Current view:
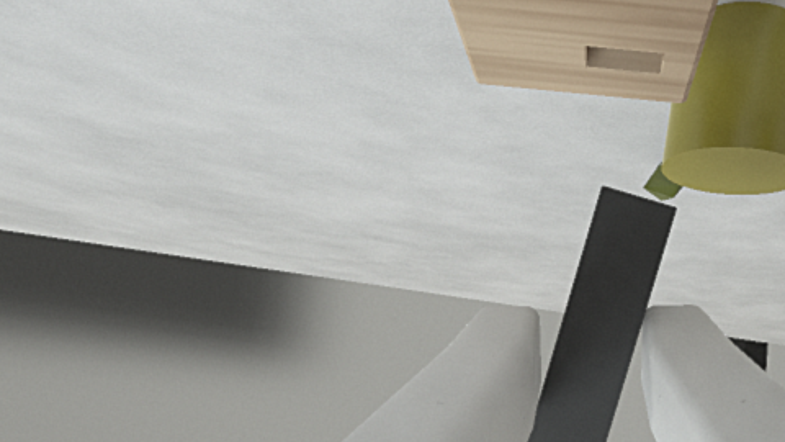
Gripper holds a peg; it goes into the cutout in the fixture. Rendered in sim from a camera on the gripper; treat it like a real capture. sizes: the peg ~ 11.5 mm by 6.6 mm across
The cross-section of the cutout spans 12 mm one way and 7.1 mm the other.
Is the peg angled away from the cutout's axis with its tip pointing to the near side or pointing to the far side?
Near side

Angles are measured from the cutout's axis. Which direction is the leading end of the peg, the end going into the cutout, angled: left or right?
right

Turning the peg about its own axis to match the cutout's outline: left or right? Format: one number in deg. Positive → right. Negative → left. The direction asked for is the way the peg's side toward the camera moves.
0

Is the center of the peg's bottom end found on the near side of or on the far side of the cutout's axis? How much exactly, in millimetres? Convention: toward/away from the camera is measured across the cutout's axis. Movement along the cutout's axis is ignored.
4.0 mm to the near side

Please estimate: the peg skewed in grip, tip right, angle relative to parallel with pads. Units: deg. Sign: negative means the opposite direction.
17
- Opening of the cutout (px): [624, 61]
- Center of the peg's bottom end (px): [639, 198]
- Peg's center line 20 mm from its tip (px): [600, 325]
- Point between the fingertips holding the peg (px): [591, 349]
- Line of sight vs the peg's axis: 84°
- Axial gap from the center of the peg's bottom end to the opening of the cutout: 23.1 mm
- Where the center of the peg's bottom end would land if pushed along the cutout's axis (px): [652, 51]
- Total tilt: 16°
